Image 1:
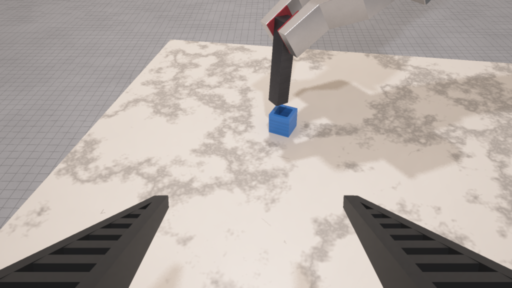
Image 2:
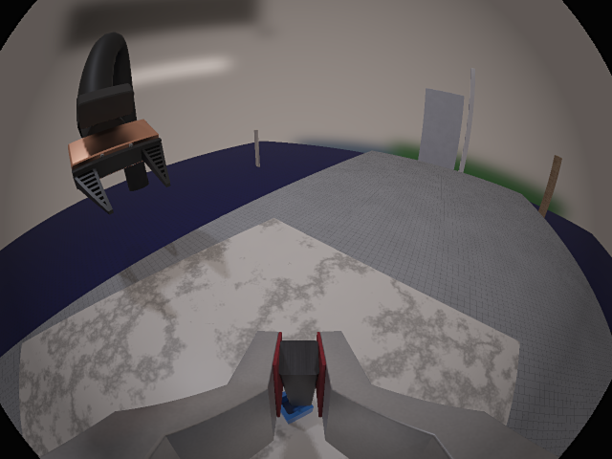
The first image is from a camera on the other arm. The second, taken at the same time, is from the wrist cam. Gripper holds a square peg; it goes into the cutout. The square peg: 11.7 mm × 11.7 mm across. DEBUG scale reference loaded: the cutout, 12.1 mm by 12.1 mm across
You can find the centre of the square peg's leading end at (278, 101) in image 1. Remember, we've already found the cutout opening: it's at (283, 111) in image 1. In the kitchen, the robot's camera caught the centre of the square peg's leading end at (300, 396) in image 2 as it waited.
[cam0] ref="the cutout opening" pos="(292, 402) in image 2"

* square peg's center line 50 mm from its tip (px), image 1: (283, 40)
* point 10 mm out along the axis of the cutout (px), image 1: (283, 100)
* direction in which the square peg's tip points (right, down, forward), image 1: [-0.05, 0.79, 0.61]
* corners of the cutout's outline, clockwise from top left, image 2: (278, 398), (296, 390), (307, 405), (288, 415)
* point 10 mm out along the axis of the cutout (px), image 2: (292, 398)
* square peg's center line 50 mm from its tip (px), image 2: (299, 372)
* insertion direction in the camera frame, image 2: [0.00, 0.86, 0.51]
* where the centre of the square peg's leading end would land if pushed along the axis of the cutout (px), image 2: (300, 399)
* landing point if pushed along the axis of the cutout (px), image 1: (278, 109)

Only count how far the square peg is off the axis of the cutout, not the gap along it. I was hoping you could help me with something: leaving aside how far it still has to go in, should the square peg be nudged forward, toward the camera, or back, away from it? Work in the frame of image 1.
forward

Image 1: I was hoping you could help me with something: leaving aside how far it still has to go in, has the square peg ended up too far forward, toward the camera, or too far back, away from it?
back

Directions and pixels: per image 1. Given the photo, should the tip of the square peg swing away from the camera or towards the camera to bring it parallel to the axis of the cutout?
away

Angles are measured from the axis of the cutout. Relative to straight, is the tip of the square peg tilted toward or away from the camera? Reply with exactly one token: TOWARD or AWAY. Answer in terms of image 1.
TOWARD

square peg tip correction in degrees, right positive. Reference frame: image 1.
4

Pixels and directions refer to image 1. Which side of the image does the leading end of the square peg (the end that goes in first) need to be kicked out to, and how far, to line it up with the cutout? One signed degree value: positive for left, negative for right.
-4°

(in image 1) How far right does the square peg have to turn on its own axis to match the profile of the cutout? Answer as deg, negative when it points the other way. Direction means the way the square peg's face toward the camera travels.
31

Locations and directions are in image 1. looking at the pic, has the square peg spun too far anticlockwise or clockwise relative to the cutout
clockwise

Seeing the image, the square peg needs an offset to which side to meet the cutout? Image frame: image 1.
The right

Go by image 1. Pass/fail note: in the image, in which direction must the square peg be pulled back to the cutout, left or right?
Right
